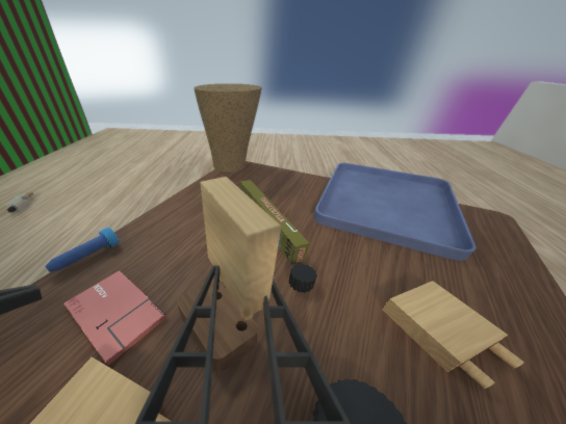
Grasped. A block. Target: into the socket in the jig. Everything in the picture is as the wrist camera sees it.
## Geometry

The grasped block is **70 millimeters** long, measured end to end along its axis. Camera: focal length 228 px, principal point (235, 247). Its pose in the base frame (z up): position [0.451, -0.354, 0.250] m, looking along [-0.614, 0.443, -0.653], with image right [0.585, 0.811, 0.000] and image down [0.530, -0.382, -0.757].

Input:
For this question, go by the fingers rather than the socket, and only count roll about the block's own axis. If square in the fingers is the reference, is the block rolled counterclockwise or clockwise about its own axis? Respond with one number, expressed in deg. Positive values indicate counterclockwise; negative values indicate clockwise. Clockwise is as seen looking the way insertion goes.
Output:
26
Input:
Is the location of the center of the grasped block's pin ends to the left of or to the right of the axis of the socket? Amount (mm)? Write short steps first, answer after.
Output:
Tip at (235, 295), socket at (228, 309)
Gap along the axis ≈ 25.9 mm
Pushed straight in, it lands at (235, 317)
Its miss has a component of 6.2 px right
Scale that way ≈ 1.35 px/mm
Offset = 6.2 / 1.35 = 4.6 mm
Answer: Right, 4.6 mm
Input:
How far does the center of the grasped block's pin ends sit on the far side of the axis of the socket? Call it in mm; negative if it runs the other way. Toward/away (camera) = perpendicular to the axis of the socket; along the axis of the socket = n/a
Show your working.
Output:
Tip at (235, 295), socket at (228, 309)
Gap along the axis ≈ 25.9 mm
Pushed straight in, it lands at (235, 317)
Its miss has a component of 7.9 px to the near side
Scale that way ≈ 1.18 px/mm
Offset = 7.9 / 1.18 = 6.7 mm
Answer: -6.7
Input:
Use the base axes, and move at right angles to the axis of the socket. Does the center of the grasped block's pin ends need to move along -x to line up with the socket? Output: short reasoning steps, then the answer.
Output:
Move right ≈ -4.6 mm, along [0.56, 0.83, 0.00]
Move to the far side ≈ 6.7 mm, along [-0.83, 0.56, 0.00]
x: -4.6 × 0.56 + 6.7 × -0.83 = -8.1 mm
Answer: Yes
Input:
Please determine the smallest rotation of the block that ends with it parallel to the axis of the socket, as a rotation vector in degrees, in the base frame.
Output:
[0, 0, 0]
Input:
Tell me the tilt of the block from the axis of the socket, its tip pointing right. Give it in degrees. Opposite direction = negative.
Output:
0
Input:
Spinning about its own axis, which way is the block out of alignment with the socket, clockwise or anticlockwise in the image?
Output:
It's out clockwise.
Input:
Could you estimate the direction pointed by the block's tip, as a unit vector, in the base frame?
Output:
[0.00, 0.00, -1.00]
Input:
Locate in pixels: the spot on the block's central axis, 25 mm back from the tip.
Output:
(235, 269)
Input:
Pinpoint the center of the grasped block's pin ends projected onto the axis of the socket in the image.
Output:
(227, 287)
